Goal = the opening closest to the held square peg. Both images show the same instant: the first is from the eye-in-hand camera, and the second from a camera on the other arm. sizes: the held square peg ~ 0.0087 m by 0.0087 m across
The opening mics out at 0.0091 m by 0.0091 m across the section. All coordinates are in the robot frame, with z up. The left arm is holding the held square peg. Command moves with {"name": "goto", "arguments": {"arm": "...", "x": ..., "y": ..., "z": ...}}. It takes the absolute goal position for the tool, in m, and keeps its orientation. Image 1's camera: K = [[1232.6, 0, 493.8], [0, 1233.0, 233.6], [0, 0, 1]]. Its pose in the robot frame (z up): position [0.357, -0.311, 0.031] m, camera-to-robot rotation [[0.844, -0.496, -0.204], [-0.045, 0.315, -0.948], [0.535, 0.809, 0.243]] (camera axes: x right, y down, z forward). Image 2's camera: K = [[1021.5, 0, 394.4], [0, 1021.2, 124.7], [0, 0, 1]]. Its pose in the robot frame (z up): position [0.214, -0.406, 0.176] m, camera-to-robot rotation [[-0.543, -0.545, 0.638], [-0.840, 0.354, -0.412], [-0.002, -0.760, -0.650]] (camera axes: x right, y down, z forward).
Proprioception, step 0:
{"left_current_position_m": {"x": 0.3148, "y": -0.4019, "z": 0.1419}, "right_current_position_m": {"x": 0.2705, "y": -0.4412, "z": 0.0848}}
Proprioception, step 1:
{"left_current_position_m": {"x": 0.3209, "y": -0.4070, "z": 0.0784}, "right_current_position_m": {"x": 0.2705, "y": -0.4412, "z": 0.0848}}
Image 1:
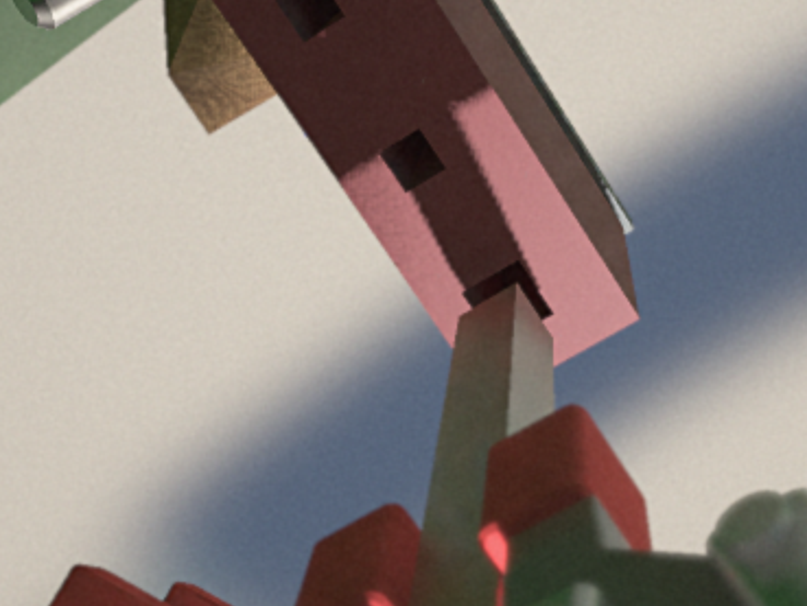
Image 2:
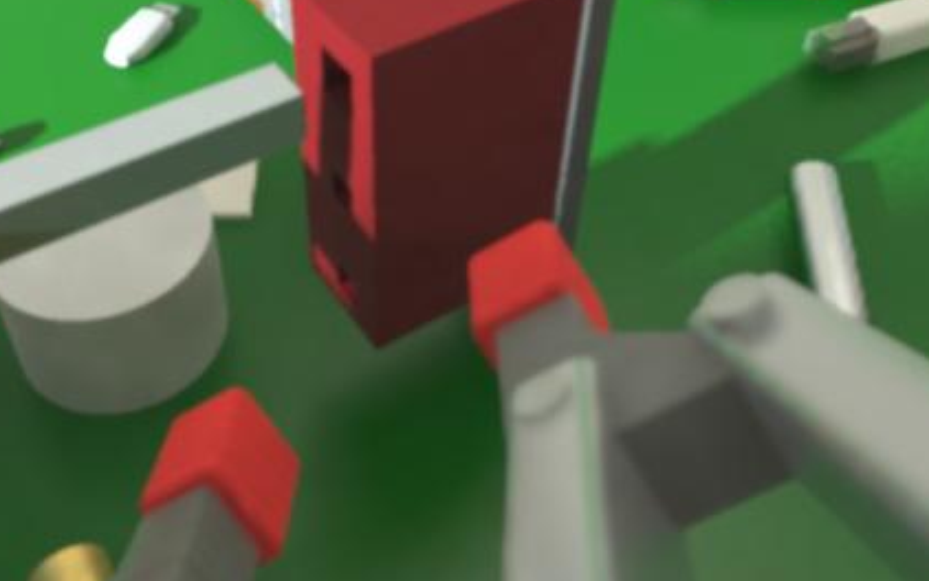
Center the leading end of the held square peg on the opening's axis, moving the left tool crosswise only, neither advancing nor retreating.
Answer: {"name": "goto", "arguments": {"arm": "left", "x": 0.3209, "y": -0.4070, "z": 0.0784}}
